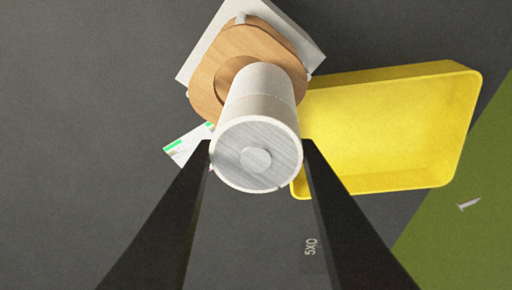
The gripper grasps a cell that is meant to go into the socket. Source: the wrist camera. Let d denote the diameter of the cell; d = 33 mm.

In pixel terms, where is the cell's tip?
[262, 92]

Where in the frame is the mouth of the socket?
[244, 86]

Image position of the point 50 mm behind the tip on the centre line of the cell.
[257, 141]

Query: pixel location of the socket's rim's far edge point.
[244, 114]

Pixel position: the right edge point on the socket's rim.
[275, 87]

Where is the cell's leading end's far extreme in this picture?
[260, 119]

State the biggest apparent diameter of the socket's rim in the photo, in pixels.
62 px

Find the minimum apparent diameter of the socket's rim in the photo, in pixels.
59 px

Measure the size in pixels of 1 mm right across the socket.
1.8

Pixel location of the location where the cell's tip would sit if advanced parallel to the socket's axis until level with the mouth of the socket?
[261, 89]

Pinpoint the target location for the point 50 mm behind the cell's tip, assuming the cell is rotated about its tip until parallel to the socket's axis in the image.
[264, 141]

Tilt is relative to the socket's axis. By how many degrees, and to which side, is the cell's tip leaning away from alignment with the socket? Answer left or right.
3 degrees, right

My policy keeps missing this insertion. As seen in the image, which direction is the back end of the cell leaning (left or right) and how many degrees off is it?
Left, 3 degrees

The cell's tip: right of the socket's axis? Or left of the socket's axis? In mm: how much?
right, 10 mm

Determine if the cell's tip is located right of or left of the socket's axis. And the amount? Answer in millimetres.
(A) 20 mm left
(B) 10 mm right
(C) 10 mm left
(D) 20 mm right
B
